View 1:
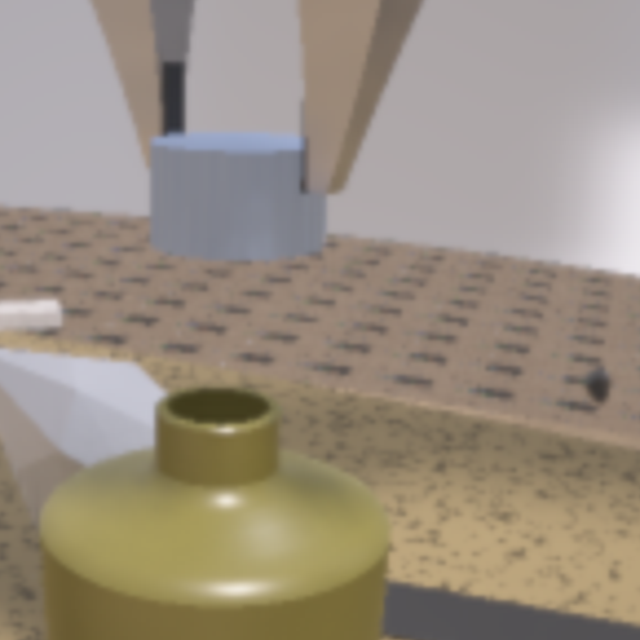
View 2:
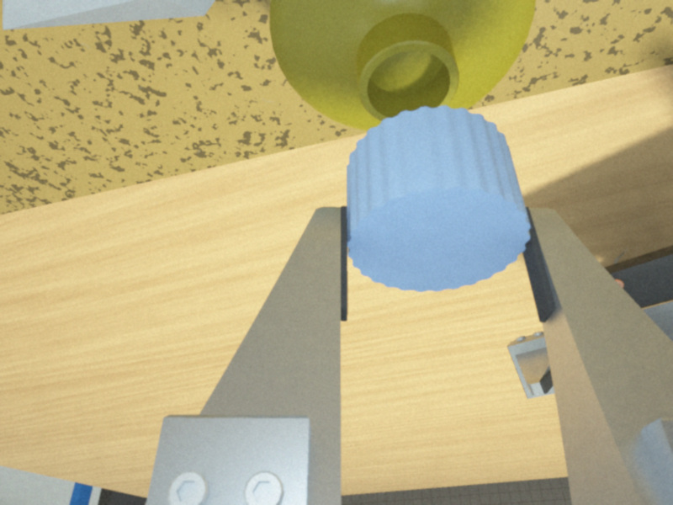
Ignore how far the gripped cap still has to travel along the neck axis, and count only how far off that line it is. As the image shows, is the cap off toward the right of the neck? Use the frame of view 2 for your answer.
Yes
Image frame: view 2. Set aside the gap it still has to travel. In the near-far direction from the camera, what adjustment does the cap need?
Move it farther from the camera.
